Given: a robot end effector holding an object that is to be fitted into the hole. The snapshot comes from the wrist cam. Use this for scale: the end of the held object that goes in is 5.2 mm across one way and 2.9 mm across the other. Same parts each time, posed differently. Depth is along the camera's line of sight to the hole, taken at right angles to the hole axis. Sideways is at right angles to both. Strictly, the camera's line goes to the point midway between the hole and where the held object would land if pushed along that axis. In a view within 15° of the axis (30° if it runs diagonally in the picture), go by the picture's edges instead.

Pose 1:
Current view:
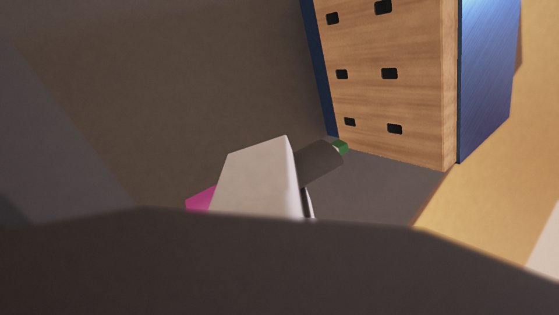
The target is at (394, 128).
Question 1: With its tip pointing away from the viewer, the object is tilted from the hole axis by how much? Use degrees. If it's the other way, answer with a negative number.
-13

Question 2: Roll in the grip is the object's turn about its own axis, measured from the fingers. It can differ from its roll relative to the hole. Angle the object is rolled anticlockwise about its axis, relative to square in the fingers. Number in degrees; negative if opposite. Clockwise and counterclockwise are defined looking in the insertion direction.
1

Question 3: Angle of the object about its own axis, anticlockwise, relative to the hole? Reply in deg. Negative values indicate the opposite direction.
0

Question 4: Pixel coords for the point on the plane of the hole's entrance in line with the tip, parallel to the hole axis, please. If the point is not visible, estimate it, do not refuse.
(392, 113)

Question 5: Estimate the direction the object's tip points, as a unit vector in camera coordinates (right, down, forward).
[0.87, -0.44, 0.21]

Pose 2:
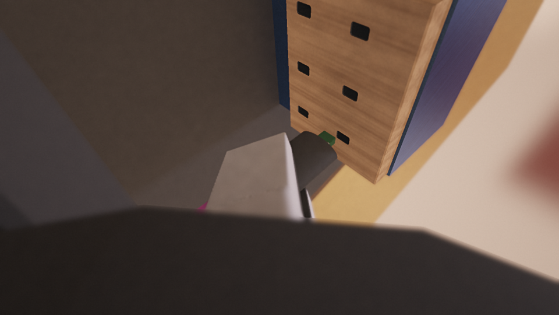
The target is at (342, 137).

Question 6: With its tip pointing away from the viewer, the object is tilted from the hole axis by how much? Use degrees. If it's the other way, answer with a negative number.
2

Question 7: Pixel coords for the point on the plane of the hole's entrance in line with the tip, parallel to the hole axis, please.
(348, 122)

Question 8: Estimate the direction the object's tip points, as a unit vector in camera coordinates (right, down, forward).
[0.71, -0.54, 0.44]

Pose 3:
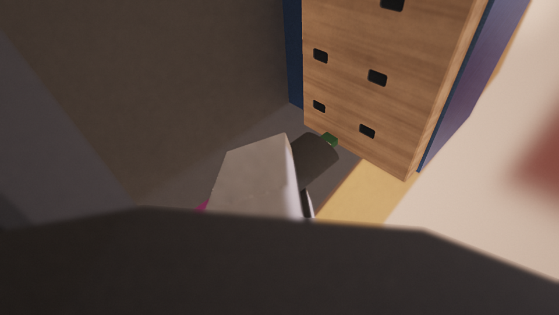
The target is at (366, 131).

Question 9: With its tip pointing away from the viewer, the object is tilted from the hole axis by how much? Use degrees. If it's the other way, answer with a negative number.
-2

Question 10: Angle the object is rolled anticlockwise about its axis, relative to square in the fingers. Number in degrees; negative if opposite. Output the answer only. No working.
-24

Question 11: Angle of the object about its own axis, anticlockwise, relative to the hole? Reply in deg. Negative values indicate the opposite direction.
-1

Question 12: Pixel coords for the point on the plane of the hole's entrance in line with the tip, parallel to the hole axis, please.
(350, 122)

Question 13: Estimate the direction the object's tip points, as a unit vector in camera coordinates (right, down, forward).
[0.74, -0.53, 0.40]

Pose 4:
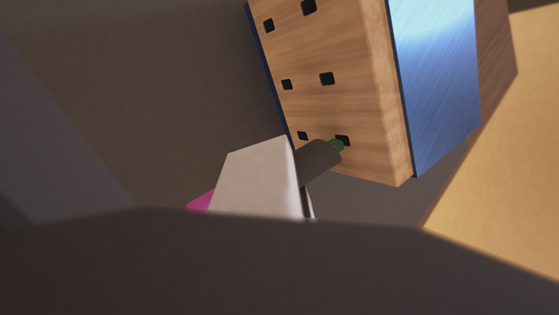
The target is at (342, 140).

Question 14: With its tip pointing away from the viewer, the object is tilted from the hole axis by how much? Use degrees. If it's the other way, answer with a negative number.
-7

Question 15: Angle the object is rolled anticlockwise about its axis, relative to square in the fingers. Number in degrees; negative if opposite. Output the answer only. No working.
1

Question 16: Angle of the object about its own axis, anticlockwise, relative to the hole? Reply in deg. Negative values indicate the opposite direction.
-6

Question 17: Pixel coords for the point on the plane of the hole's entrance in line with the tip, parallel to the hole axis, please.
(340, 142)

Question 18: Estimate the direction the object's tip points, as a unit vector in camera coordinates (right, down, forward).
[0.82, -0.47, 0.33]

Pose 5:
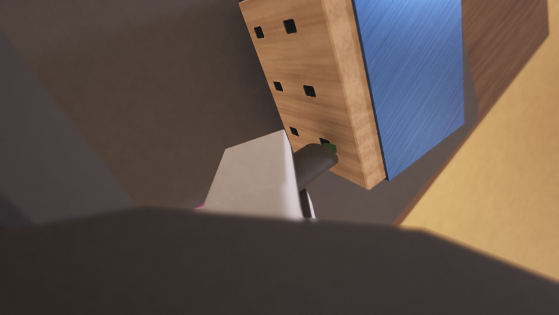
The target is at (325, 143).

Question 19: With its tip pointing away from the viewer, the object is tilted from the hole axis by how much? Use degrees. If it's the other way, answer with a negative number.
13

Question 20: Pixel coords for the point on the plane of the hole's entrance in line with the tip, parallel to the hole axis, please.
(332, 146)

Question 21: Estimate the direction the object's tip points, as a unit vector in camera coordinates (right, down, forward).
[0.73, -0.46, 0.51]

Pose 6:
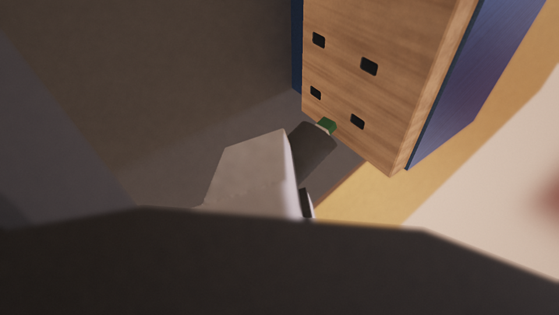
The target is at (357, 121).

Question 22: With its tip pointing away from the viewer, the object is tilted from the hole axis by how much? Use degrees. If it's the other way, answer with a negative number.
-11

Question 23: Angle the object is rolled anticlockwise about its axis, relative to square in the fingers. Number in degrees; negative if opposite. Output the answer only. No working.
-17

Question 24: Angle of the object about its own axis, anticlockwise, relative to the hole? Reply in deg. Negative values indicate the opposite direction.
7

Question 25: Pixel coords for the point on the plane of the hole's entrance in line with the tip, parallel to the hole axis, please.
(354, 108)

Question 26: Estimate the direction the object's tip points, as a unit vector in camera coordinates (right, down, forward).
[0.70, -0.69, 0.19]
